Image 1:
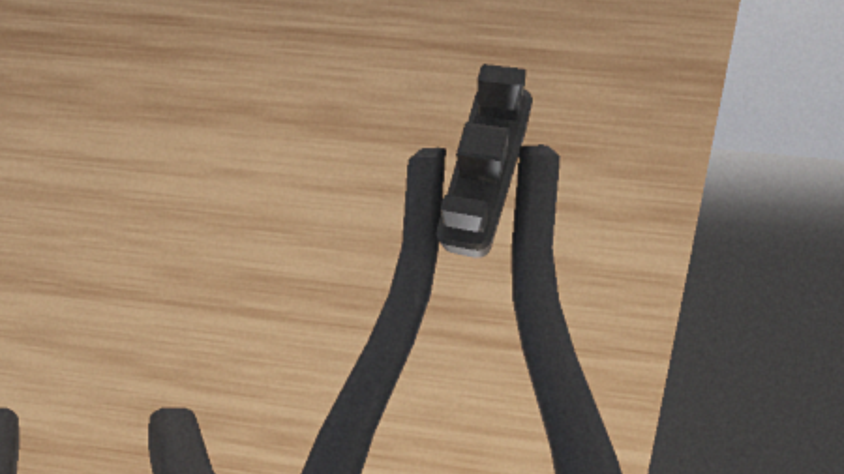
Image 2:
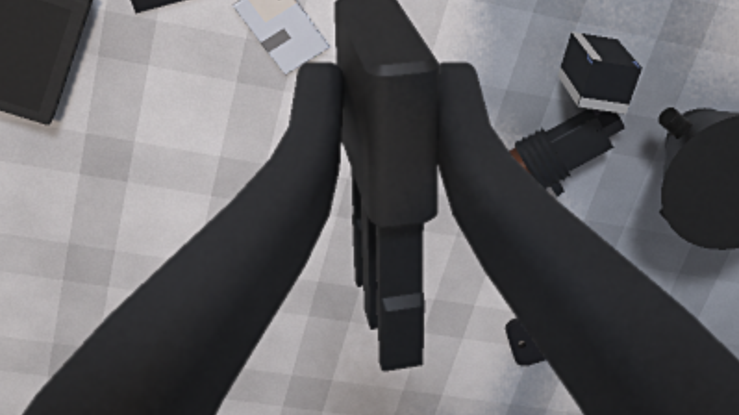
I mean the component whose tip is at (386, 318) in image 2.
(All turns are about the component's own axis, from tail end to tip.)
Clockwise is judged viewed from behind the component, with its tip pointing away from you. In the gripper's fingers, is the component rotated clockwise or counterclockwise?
counterclockwise
